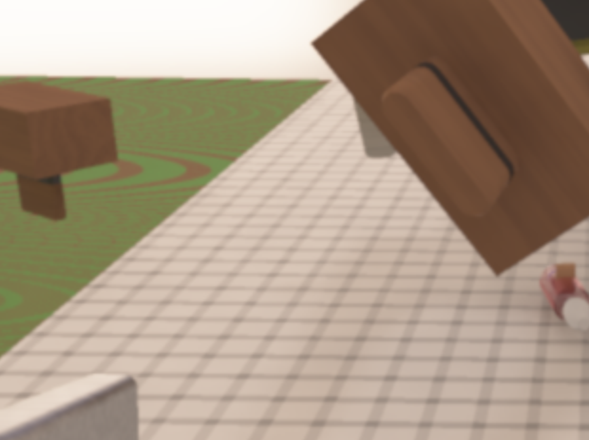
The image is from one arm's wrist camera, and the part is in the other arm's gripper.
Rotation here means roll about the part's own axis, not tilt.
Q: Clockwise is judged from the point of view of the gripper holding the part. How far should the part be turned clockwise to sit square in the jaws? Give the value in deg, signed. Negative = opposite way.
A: -28
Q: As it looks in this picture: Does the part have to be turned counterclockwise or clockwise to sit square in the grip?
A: clockwise
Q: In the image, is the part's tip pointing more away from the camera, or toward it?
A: toward
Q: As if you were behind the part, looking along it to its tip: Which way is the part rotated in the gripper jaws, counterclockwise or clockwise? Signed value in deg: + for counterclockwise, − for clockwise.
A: -28
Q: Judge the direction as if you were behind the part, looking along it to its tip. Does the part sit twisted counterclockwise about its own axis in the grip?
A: no
